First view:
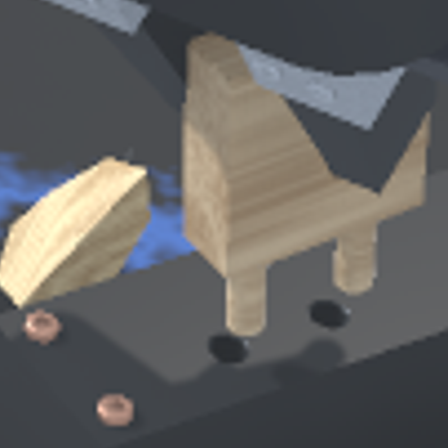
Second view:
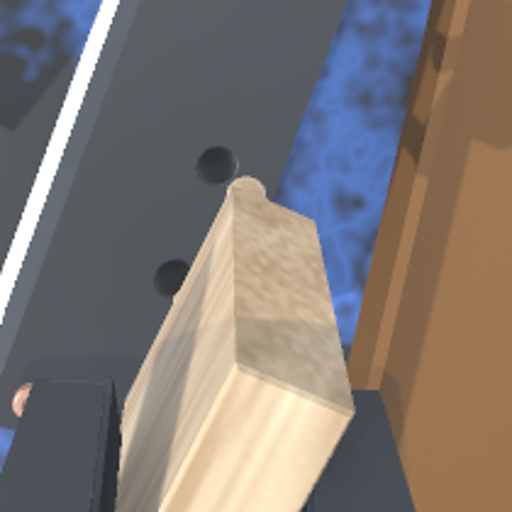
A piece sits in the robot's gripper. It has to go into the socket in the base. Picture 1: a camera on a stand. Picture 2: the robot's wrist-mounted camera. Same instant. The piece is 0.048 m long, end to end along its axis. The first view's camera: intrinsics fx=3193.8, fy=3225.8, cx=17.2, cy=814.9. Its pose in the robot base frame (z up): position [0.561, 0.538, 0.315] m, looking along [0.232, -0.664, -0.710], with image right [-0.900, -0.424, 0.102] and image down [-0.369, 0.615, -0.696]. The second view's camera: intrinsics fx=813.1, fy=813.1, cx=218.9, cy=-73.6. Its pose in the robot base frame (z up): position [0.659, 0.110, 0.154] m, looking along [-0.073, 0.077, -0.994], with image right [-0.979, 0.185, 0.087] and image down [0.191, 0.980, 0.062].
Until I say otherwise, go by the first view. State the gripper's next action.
Tilt the piece's rear end 10 deg right, pivoting on its tip. Twist it 4 deg counterclockwise, as seen from its rear end. Move the piece 1.9 mm left and 1.7 mm away from the camera. Then slide it straight in.
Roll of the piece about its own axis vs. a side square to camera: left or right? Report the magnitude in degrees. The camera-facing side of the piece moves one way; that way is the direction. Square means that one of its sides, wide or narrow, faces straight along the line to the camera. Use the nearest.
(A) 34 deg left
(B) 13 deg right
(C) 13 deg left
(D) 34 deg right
D
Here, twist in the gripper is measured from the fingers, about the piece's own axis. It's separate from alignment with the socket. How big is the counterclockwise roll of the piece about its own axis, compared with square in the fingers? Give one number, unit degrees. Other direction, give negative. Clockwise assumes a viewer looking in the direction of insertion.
-23
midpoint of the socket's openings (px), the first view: (279, 331)
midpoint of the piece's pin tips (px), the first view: (300, 305)
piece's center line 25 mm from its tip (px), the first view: (306, 162)
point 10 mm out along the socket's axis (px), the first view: (293, 278)
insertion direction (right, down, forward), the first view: [-0.14, 0.65, 0.75]
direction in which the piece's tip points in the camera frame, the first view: [0.03, 0.68, 0.73]
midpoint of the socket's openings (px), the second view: (196, 222)
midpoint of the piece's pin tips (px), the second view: (218, 247)
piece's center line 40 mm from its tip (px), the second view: (216, 472)
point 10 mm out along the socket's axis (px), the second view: (205, 254)
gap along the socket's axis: 6.9 mm
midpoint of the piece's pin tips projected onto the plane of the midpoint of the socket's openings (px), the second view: (211, 226)
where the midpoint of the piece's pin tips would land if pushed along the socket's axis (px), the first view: (290, 341)
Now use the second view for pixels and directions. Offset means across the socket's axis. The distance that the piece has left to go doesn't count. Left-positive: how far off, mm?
-2.1 mm
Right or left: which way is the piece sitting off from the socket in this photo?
right
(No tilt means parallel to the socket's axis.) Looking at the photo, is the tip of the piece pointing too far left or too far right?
It's pointing too far right.
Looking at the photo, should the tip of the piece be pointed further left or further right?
It should be pointed further left.
